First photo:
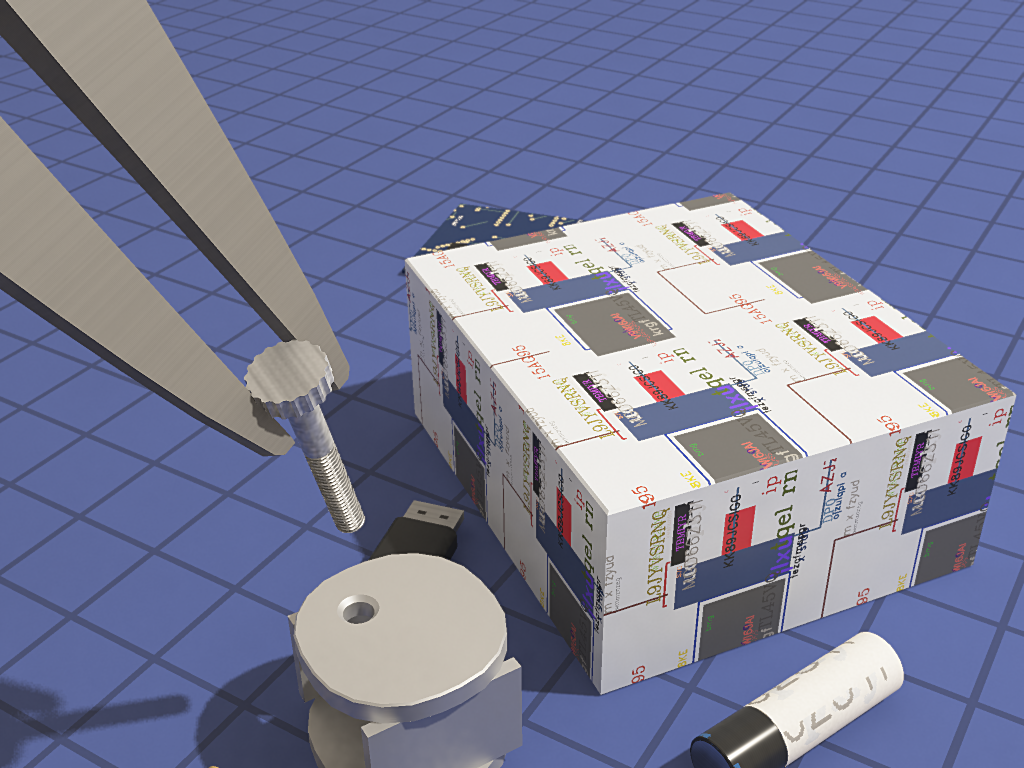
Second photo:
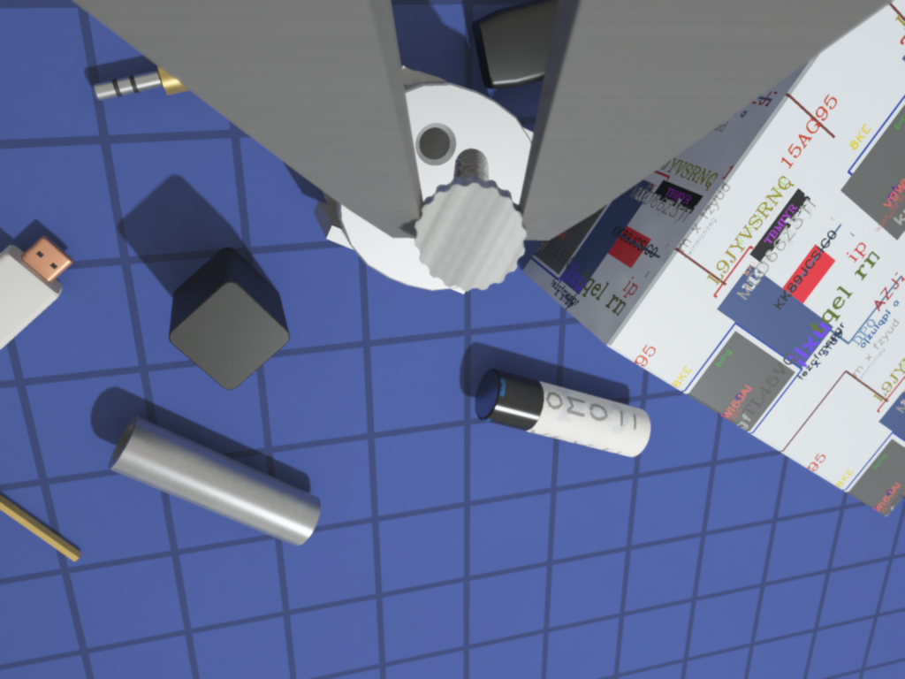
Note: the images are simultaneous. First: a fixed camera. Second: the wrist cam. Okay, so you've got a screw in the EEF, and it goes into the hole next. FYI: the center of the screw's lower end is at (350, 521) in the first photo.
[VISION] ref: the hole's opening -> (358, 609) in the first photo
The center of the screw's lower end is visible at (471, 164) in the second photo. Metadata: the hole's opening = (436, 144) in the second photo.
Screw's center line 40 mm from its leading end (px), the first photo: (292, 386)
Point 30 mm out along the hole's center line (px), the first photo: (345, 492)
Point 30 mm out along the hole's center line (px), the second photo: (480, 173)
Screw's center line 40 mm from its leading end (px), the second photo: (470, 229)
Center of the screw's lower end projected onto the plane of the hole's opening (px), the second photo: (439, 143)
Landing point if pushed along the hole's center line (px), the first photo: (359, 606)
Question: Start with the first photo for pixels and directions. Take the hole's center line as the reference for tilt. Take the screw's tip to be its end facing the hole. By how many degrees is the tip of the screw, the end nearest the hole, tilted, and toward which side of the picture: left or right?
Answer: 10° to the right
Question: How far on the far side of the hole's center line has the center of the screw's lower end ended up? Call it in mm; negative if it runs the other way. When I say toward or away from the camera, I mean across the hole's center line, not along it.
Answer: +0.6
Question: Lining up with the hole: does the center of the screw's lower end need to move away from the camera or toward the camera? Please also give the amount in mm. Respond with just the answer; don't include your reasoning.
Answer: Toward, 0.6 mm
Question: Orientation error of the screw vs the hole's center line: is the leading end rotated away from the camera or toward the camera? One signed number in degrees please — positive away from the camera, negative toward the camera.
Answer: +14
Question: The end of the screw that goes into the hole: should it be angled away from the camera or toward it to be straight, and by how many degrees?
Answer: Toward the camera, 14°
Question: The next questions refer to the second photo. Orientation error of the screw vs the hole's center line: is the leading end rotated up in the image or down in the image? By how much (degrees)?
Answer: Up, 1°
